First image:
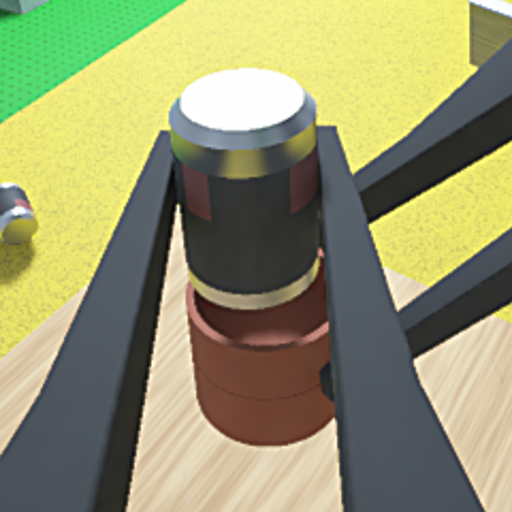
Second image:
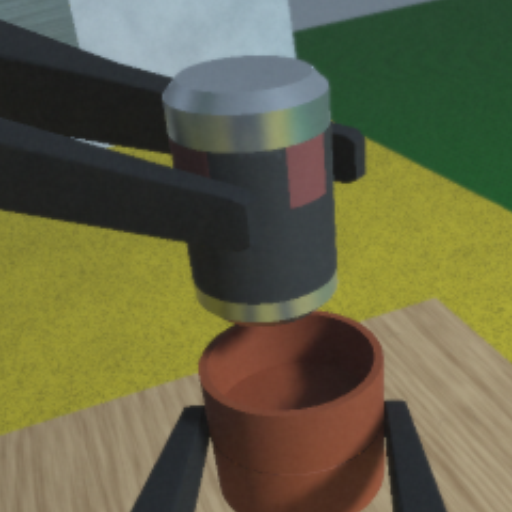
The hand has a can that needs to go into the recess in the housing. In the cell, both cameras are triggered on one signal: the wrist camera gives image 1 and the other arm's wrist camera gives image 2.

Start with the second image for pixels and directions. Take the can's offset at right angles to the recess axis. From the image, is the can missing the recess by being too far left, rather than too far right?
Yes
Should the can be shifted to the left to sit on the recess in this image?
No
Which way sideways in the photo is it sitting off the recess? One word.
left
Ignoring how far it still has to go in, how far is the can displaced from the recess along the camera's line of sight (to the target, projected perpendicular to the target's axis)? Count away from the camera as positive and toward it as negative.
+4.6 mm
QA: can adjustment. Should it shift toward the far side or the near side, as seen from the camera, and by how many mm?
Near side, 4.6 mm
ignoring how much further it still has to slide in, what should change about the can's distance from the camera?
make it closer
